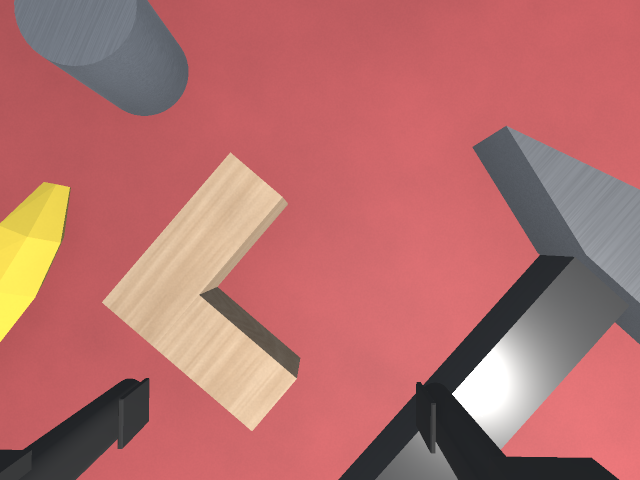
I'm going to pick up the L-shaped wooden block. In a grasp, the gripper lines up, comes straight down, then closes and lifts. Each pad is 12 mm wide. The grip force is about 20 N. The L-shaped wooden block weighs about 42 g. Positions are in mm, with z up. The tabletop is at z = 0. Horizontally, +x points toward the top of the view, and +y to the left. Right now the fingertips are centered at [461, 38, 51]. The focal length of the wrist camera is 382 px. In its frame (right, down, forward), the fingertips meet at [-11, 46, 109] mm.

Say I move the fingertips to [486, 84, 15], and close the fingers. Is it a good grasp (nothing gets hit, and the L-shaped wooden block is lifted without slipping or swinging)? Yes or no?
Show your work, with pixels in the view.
Open fingertips: [69, 296] and [269, 299]
Their height above the table: 15 mm
Way in: clear.
The fingers overlap it by 9 mm from their tips.
Width at the pads: 43 mm
Once gripped, the pads press on it about 20° from head-on.
Weight: about 42 g
Center of mass: [214, 290], 15 mm horizontally from the middle of where it's gripped
The pads can hold that.
Answer: Yes

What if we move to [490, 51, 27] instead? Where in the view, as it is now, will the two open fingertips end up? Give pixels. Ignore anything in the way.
[144, 289] and [362, 292]

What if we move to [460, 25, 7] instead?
[230, 358] and [419, 361]

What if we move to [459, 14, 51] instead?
[234, 408] and [500, 412]

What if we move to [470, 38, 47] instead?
[155, 365] and [412, 368]

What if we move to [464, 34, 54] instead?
[161, 395] and [434, 398]

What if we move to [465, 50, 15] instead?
[159, 350] and [359, 352]

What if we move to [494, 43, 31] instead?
[160, 277] and [385, 280]
